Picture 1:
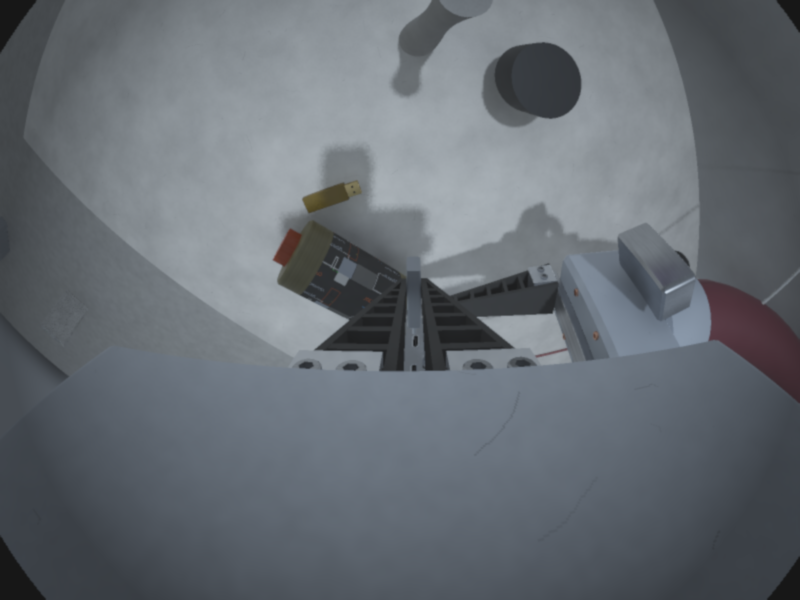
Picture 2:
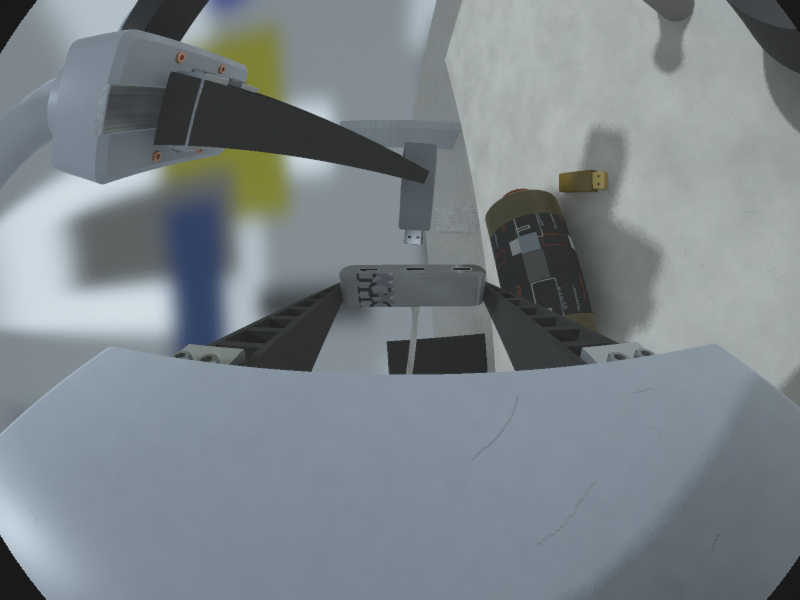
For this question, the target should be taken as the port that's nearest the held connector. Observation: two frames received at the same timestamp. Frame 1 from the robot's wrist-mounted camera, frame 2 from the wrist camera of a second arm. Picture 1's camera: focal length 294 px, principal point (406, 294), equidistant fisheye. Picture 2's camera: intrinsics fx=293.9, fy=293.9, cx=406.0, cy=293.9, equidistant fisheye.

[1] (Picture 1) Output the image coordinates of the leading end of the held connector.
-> (414, 329)
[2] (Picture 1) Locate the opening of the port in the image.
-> (415, 341)
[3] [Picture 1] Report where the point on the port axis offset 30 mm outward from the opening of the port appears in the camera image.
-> (412, 305)
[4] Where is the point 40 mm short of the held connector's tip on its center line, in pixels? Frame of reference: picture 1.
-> (413, 268)
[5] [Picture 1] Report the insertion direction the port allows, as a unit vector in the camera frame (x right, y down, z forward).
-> [0.07, 0.73, 0.68]
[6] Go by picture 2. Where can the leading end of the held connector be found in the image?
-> (412, 243)
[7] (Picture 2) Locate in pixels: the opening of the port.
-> (415, 269)
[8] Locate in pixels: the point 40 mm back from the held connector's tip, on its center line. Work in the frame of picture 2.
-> (420, 150)
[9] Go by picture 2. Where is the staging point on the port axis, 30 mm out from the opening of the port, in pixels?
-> (414, 202)
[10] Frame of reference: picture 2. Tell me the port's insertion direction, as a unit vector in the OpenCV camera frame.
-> [0.02, 0.89, 0.45]
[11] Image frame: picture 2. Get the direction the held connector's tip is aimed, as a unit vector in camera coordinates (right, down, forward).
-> [-0.07, 0.87, 0.49]
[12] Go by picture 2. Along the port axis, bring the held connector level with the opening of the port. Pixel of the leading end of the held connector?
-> (413, 269)
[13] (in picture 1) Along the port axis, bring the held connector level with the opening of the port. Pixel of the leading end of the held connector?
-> (415, 342)
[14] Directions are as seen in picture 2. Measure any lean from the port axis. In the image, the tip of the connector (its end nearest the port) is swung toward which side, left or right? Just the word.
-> left
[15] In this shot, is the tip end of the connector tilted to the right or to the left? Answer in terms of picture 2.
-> It's tilted to the left.
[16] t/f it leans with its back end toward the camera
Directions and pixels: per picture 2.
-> true
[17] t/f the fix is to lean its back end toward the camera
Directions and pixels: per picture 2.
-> false
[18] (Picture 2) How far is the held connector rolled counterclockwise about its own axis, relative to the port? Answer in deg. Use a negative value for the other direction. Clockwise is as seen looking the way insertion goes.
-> 3.0
